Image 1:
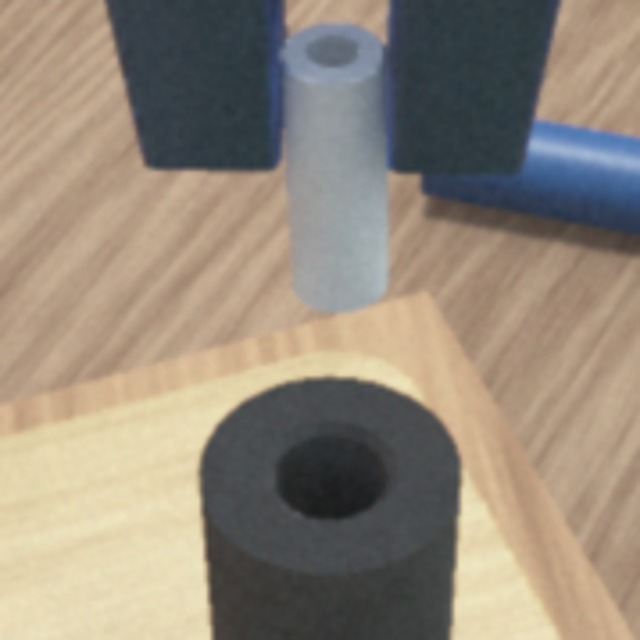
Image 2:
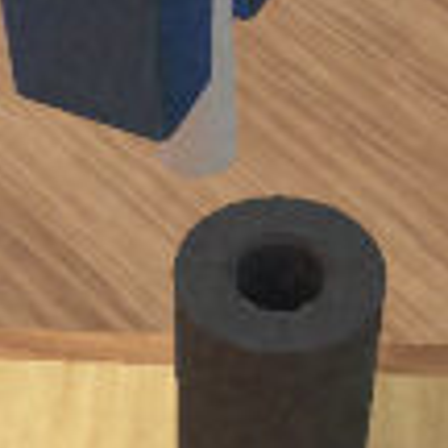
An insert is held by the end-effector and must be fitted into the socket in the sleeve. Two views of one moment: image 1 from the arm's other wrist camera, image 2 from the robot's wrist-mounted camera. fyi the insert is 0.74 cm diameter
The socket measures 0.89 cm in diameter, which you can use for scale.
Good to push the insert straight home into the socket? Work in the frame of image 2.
No. Tilt the insert's top 2° right, pivoting on its leading end. Move the insert 8 mm right and 4 mm closer to the camera. Then push it straight in.
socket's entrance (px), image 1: [330, 470]
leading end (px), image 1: [339, 280]
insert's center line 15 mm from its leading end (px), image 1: [335, 123]
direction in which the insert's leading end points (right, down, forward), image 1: [0.00, 0.68, 0.73]
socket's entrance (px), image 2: [279, 271]
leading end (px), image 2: [197, 150]
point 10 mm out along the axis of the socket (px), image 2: [283, 198]
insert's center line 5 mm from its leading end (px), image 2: [194, 110]
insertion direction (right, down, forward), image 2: [0.00, 0.65, 0.76]
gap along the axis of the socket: 12 mm
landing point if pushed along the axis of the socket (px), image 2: [197, 238]
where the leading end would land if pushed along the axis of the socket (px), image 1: [340, 387]
